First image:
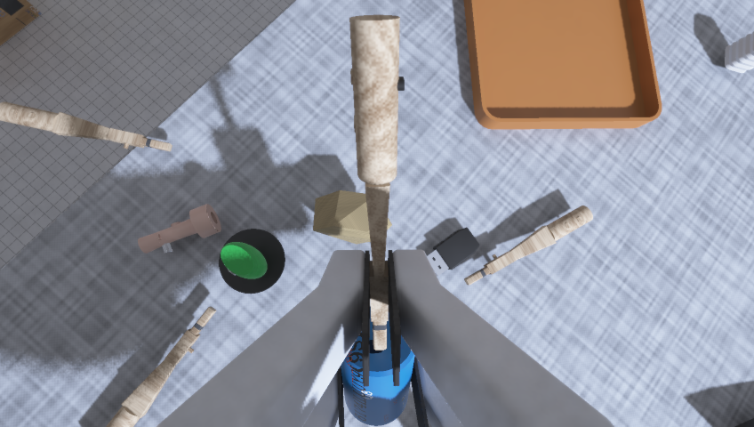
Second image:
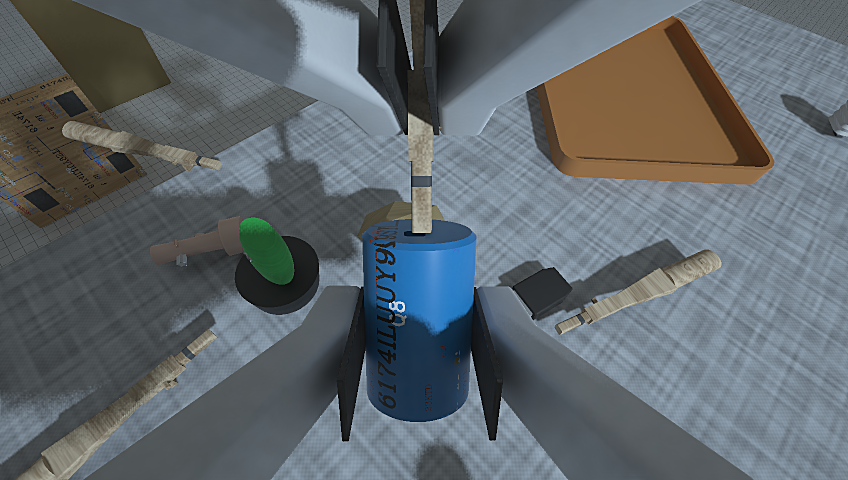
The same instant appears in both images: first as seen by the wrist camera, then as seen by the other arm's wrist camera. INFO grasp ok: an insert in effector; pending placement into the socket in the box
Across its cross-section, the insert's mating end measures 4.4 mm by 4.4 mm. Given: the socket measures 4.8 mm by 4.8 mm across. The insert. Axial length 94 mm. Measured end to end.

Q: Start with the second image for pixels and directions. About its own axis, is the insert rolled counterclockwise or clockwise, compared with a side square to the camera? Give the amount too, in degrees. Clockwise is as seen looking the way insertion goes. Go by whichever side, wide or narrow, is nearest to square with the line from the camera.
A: 4.6° clockwise

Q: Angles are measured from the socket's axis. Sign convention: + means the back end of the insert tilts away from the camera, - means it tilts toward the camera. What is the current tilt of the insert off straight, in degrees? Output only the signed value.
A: +6.3

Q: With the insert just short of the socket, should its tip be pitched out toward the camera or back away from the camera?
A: Back away from the camera

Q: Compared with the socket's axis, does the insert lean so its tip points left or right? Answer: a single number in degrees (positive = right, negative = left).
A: 0.9
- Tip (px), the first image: (379, 344)
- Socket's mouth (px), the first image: (375, 346)
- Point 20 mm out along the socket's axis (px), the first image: (375, 310)
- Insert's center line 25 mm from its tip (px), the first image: (379, 290)
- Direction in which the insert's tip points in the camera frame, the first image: [0.01, 0.83, 0.56]
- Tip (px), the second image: (421, 231)
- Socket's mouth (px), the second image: (414, 233)
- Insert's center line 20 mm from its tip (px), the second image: (421, 140)
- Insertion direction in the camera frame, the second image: [-0.01, 0.96, 0.26]
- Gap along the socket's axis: 0.4 mm
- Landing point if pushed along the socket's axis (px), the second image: (421, 233)
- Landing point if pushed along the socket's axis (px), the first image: (379, 344)

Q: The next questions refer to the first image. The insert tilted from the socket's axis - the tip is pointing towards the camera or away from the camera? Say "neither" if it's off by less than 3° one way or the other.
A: Towards

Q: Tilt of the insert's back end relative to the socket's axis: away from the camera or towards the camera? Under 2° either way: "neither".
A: Away
